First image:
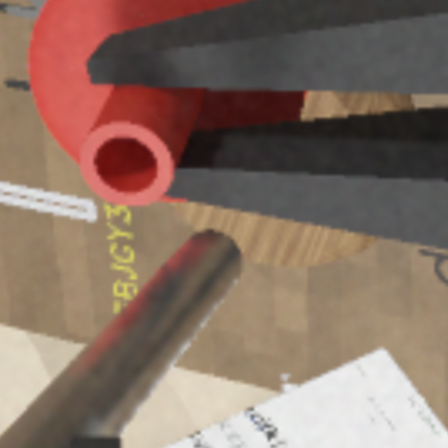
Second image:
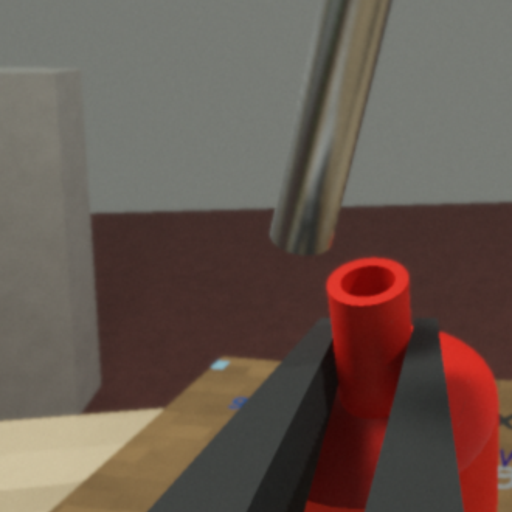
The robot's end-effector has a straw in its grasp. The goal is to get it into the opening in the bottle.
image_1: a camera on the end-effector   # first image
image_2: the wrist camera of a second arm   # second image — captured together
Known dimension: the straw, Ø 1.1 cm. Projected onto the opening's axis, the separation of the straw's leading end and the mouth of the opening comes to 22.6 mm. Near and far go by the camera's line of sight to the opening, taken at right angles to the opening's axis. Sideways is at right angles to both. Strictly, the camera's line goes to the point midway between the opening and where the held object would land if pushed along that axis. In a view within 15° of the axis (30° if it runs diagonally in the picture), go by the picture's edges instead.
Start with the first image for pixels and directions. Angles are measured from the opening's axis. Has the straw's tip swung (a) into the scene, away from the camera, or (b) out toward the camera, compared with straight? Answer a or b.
a
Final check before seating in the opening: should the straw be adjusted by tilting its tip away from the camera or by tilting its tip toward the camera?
It should be adjusted by tilting its tip 15° toward the camera.
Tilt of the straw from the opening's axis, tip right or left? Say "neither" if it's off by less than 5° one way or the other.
right
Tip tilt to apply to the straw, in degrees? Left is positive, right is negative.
+9°
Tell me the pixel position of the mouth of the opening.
[126, 165]
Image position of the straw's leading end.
[211, 261]
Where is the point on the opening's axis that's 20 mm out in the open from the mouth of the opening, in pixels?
[99, 223]
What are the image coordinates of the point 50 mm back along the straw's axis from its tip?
[122, 365]
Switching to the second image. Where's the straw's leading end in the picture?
[301, 237]
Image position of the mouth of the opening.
[368, 280]
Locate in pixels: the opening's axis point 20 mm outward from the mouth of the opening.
[361, 199]
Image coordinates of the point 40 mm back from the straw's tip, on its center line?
[350, 28]
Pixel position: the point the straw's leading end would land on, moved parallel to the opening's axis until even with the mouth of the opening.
[314, 338]
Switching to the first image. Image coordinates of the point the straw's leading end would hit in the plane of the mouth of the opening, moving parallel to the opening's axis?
[233, 192]
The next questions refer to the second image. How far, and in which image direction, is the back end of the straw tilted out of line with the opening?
17° to the right
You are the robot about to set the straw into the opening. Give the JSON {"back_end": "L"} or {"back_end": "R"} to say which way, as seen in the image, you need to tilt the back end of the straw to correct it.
{"back_end": "L"}
